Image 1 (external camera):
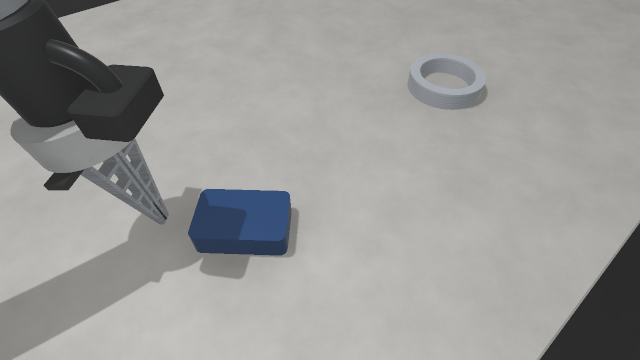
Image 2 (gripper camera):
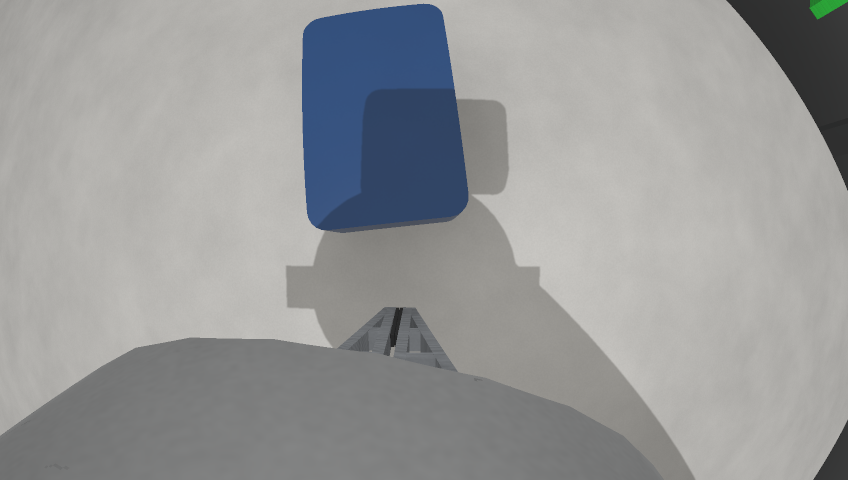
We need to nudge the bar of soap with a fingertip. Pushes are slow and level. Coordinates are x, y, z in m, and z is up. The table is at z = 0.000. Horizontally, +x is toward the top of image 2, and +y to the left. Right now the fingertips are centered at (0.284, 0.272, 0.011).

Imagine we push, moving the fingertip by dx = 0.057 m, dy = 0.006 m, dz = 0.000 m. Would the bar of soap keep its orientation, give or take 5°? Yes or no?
Yes
